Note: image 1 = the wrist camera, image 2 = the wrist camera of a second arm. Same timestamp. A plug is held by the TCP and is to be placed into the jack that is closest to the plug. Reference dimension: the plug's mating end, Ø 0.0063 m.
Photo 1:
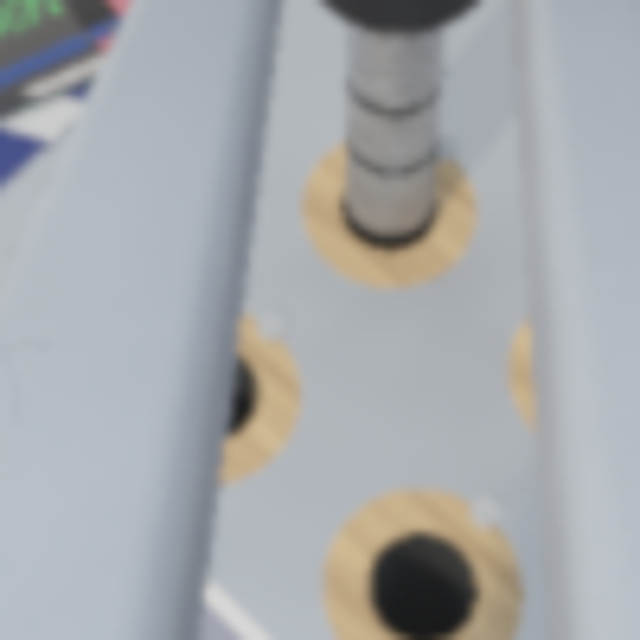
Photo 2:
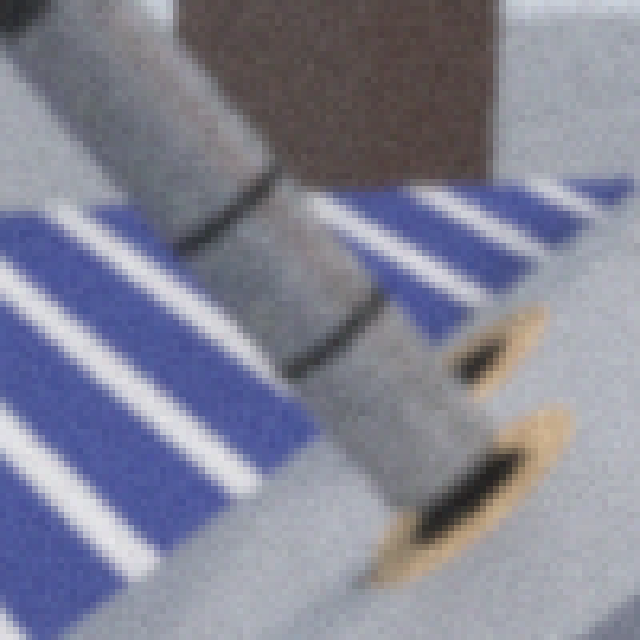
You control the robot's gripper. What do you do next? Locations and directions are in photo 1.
It's lined up and straight, so slide it straight in.
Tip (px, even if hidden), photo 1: (389, 201)
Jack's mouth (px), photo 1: (389, 207)
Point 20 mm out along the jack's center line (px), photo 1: (394, 52)
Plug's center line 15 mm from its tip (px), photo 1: (393, 87)
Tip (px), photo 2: (456, 482)
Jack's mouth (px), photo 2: (468, 496)
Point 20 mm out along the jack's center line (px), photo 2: (194, 172)
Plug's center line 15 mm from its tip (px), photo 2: (252, 240)
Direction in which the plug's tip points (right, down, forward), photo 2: [0.62, 0.75, 0.22]
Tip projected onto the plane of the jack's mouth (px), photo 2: (468, 496)
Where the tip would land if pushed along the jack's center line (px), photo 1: (389, 207)
